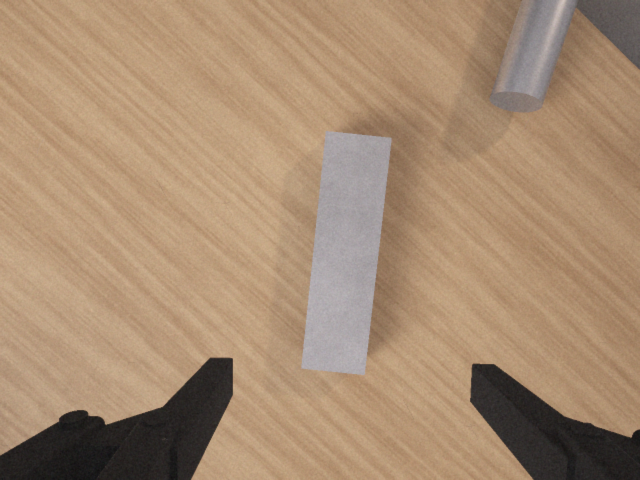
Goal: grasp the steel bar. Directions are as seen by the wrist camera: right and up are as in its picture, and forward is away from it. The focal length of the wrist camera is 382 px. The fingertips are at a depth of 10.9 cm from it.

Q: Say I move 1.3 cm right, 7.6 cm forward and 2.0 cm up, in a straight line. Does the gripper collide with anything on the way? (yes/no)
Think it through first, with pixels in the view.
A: Path of the gripper's tip: (351, 380) to (364, 282)
Height above the table: 11.5 cm to 3.8 cm
Nothing is in the way.
Answer: no
